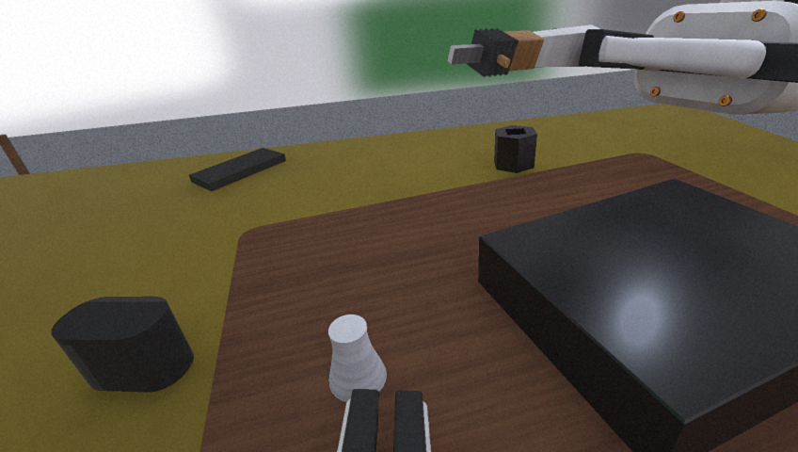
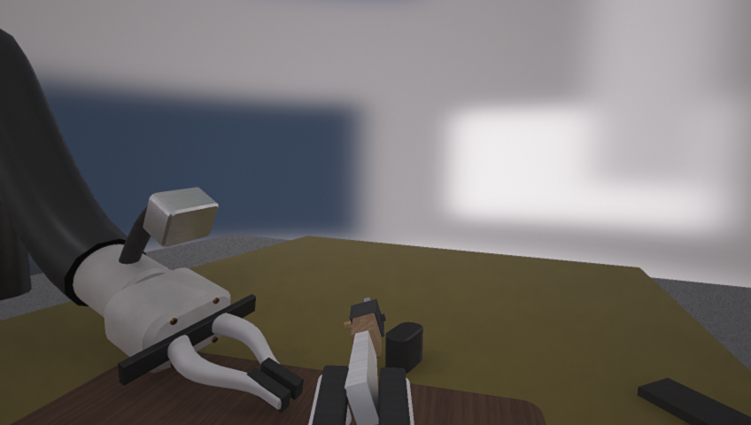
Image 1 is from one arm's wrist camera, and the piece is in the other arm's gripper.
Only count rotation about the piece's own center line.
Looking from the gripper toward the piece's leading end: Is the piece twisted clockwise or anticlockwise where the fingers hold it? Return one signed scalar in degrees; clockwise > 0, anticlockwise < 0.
-18

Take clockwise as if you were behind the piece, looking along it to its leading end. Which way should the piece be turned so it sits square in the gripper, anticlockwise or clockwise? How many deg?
18 degrees clockwise

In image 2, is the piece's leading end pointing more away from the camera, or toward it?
Away

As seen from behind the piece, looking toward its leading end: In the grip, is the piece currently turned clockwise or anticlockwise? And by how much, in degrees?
18 degrees anticlockwise

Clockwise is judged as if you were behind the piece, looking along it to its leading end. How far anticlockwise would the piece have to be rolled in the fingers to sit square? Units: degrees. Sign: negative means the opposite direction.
-18
